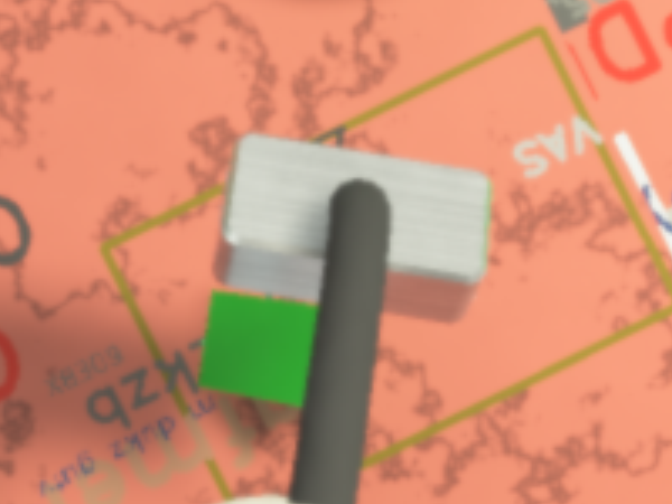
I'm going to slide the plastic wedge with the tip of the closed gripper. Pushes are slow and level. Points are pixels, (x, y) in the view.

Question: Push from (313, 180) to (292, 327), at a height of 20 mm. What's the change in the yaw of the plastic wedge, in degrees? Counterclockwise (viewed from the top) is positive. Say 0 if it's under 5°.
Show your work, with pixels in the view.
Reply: In the view, it goes mostly down.
The center of mass is at (286, 350).
The push's line passes through the center of mass.
Pushing down, through the center of mass, slides it with almost no turn.
Answer: 0
